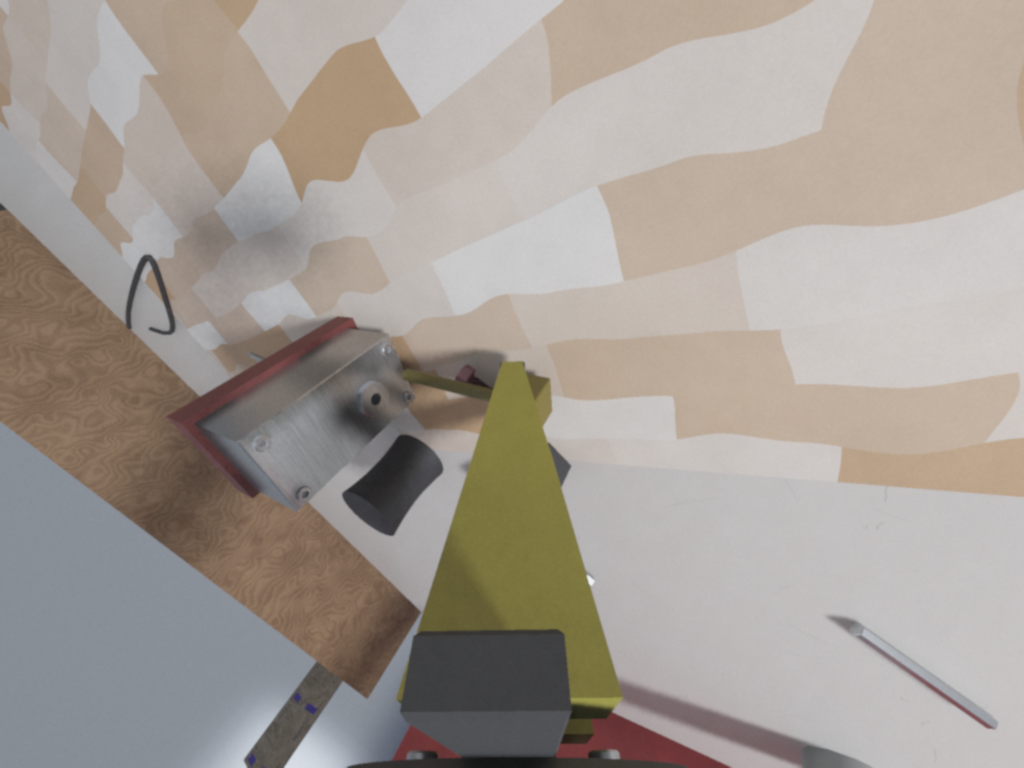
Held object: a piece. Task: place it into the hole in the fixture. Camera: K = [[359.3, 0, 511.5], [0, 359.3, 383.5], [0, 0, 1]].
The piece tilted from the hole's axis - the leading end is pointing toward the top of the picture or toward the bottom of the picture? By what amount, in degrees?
Up, 2 deg
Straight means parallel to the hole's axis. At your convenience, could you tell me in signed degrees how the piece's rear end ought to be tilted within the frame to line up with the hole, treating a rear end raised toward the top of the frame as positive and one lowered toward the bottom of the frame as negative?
+2°
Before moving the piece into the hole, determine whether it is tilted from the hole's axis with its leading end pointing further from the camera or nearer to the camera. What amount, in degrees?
Nearer, 3 deg
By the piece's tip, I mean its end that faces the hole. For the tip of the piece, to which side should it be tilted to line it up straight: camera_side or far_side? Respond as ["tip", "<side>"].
["tip", "far_side"]
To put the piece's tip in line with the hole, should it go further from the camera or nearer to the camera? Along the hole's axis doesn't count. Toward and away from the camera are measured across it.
Nearer
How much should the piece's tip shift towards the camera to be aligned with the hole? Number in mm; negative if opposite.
8
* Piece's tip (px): [406, 374]
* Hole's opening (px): [376, 399]
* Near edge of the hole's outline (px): [371, 398]
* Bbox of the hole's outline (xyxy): [370, 392, 381, 405]
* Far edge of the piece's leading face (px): [410, 375]
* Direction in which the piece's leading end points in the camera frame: [-0.88, -0.20, 0.42]
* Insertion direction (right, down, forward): [-0.87, -0.15, 0.46]
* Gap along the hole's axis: 7 mm
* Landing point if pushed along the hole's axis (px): [395, 372]
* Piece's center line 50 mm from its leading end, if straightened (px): [496, 391]
